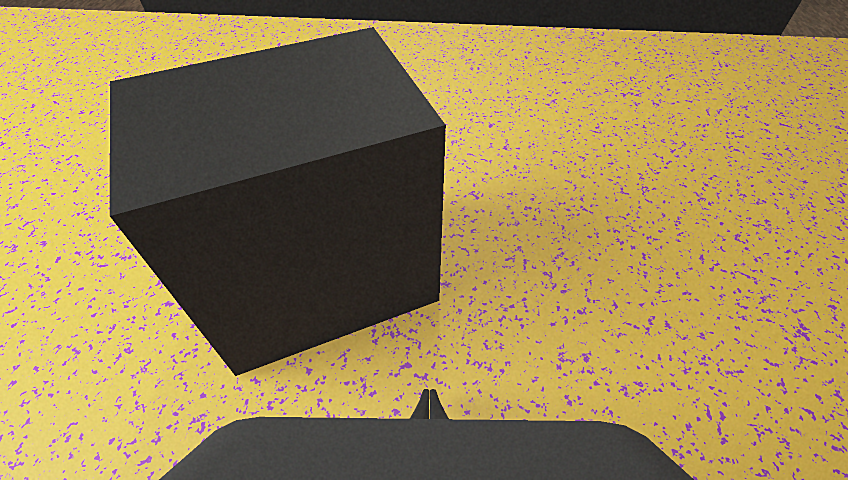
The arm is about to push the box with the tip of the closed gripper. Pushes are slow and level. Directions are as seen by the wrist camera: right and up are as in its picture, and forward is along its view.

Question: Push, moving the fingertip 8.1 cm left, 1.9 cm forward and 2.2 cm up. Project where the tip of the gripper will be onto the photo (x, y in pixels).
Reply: [221, 323]

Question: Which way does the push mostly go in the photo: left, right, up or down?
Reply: left

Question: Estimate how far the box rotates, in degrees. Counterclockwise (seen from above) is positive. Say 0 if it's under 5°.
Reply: -21
